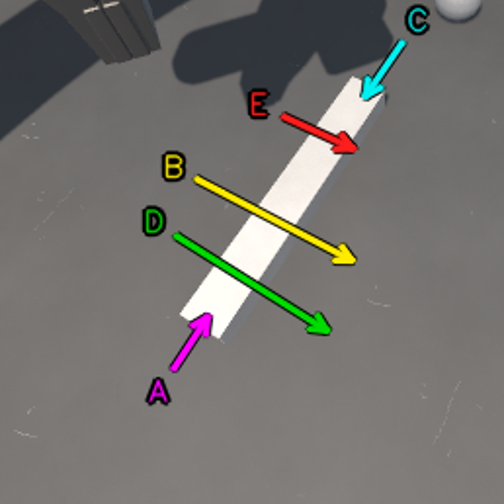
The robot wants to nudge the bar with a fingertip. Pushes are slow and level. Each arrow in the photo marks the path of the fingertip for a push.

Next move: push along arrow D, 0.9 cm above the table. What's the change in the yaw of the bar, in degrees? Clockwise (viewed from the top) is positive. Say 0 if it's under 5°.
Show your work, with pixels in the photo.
The push goes from (176, 236) to (326, 330).
In the photo, it goes mostly right.
The center of mass is at (297, 194).
The push's line passes below the center of mass.
Pushing right, below the center of mass, turns it counterclockwise.
Answer: -42
